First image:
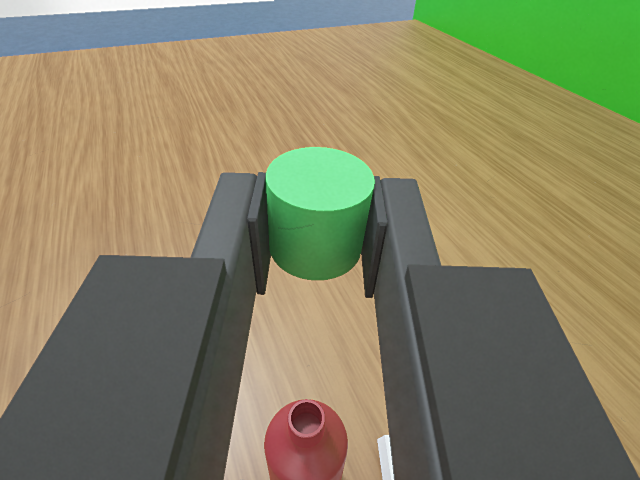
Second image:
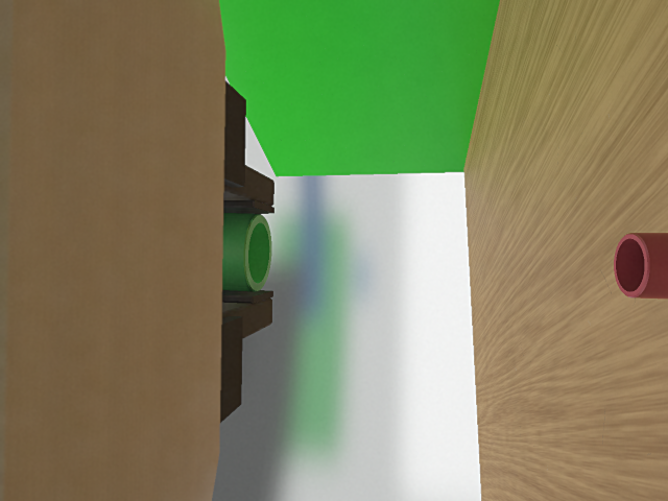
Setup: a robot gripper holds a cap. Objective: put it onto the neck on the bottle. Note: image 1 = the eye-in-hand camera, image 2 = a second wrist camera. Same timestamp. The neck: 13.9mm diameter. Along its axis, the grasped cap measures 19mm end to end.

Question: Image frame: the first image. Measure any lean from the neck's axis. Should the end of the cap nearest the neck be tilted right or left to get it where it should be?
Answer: right
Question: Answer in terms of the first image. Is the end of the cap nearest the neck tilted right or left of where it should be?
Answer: left
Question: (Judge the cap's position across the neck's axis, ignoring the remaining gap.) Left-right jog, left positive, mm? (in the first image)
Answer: 1.5 mm
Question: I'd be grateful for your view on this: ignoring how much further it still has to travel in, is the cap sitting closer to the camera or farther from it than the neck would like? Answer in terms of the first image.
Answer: farther
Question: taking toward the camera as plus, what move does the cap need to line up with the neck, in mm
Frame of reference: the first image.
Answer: +3.2 mm
